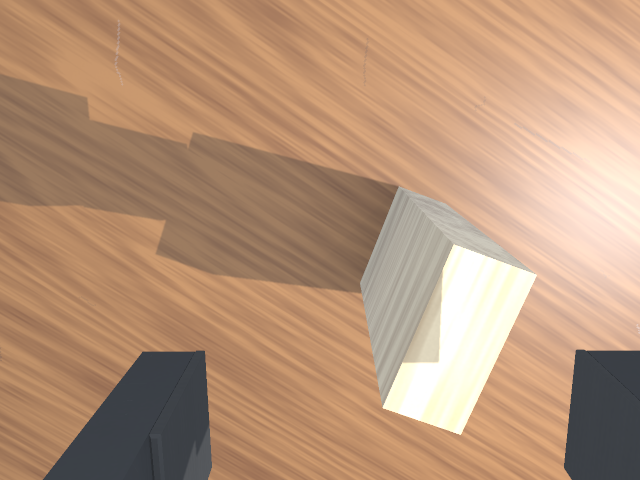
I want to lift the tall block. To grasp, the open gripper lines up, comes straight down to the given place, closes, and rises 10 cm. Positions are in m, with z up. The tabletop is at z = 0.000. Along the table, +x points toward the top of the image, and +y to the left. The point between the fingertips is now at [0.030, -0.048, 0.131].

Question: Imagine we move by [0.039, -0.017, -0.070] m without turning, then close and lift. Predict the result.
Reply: The fingers miss it, and close on air.
